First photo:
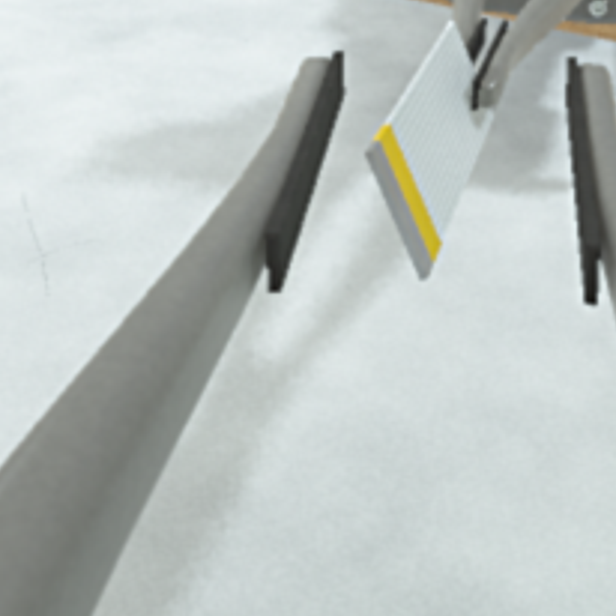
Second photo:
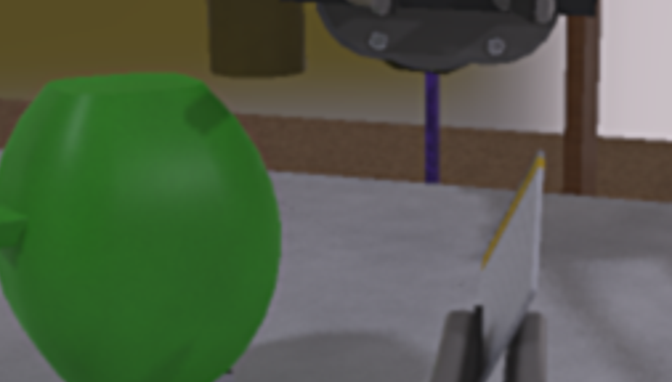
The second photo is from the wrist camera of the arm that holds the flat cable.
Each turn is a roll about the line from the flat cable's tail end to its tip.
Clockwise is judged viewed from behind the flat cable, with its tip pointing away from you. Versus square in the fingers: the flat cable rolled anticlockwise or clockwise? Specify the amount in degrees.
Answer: Clockwise, 27 degrees

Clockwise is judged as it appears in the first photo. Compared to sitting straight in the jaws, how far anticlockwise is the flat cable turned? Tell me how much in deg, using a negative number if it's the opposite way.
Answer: 27

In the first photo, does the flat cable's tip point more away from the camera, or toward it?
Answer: Toward

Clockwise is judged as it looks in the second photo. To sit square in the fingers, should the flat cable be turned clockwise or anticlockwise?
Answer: Anticlockwise
